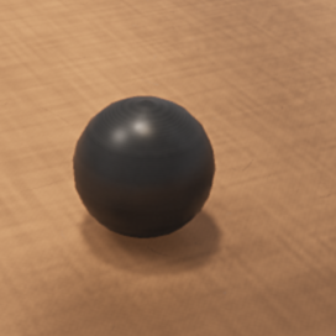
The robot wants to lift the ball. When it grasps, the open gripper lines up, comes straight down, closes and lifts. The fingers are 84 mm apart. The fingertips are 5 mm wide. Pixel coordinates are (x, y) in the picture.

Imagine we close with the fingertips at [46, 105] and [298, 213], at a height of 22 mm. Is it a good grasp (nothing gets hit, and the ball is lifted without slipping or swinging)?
Yes
